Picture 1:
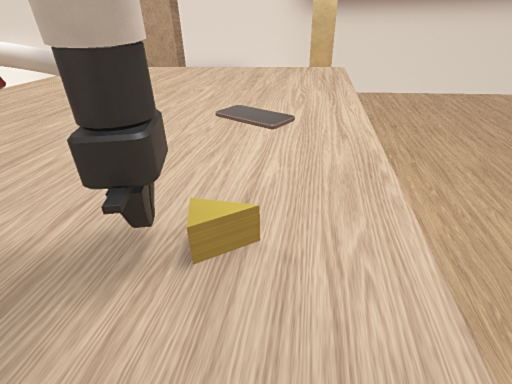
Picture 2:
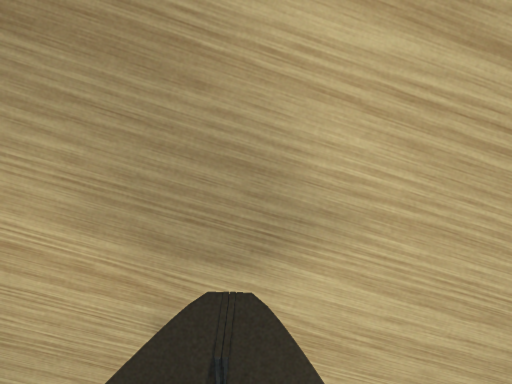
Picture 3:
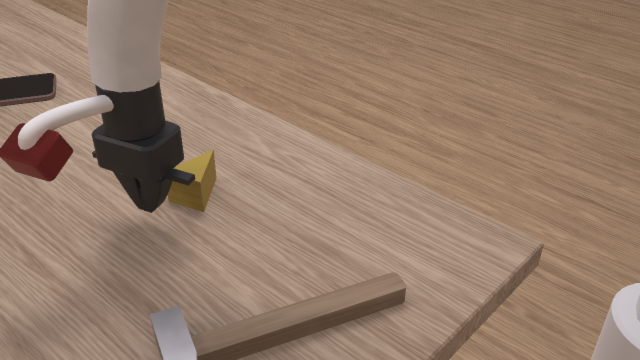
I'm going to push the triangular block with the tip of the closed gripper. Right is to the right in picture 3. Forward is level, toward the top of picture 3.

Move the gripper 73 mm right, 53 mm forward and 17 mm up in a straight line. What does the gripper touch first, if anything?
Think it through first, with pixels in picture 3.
Path of the gripper's tip: (150, 207) to (233, 161)
Height above the table: 21 mm to 38 mm
After 36 mm, a finger hits the triangular block at (181, 176).
Answer: The triangular block
